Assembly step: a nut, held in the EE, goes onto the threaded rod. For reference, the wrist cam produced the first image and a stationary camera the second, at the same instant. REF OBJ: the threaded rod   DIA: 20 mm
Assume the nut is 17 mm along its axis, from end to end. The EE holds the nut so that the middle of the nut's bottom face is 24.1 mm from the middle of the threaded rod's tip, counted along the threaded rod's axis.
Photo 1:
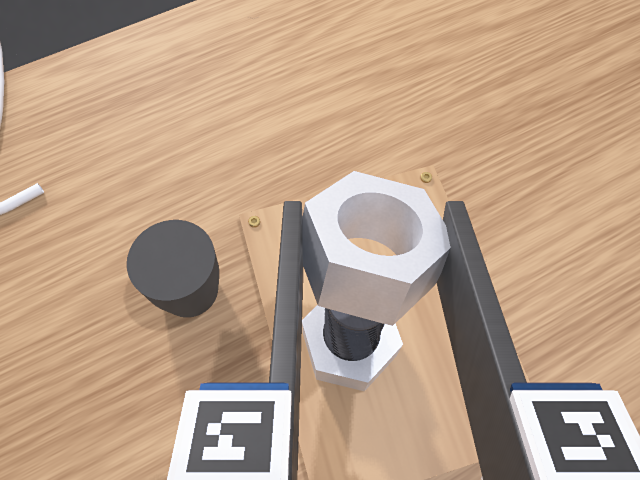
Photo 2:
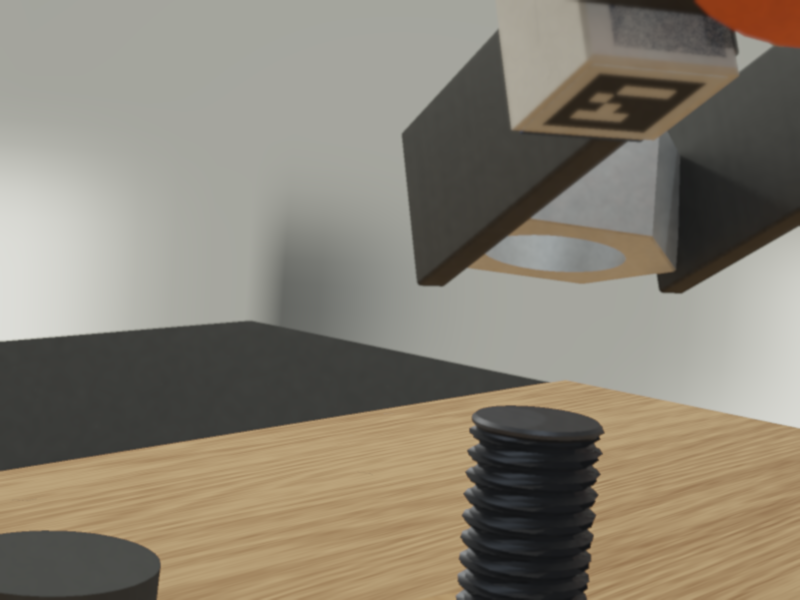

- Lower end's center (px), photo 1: (365, 267)
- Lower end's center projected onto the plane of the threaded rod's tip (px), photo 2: (538, 418)
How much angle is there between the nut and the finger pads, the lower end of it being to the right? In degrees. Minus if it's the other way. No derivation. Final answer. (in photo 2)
-8
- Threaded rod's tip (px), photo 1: (358, 298)
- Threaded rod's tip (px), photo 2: (537, 418)
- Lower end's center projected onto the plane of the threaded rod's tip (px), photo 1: (359, 298)
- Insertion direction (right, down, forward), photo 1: [0.00, 0.42, 0.91]
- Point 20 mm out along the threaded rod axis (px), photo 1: (363, 273)
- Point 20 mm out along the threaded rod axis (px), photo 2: (549, 282)
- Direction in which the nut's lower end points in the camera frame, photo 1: [-0.15, 0.66, 0.74]
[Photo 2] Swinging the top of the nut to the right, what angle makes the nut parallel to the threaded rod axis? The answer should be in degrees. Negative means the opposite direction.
0
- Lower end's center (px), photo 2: (553, 254)
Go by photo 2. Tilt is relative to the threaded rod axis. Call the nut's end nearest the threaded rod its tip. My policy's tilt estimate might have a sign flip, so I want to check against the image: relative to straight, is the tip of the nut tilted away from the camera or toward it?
The tip is tilted toward the camera.
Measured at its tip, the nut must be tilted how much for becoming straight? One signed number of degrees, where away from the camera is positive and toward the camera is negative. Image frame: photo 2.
+19°
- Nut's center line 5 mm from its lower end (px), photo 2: (556, 220)
